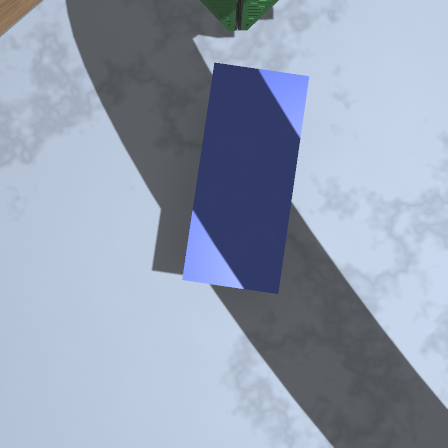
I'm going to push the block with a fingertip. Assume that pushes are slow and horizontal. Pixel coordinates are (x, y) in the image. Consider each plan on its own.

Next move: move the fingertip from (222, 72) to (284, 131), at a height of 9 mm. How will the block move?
It slides, and turns clockwise by about 25° (seen from above).

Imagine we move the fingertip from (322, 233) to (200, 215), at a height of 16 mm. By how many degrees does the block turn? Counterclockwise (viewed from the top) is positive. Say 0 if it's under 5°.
-55

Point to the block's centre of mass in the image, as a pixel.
(243, 184)

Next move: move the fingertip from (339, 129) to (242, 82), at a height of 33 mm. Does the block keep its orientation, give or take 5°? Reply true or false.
false

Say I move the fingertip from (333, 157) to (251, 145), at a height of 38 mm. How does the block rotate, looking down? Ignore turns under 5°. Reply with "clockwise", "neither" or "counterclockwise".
counterclockwise

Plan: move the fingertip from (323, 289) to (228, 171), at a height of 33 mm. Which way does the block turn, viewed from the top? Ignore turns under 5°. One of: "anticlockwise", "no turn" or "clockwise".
clockwise
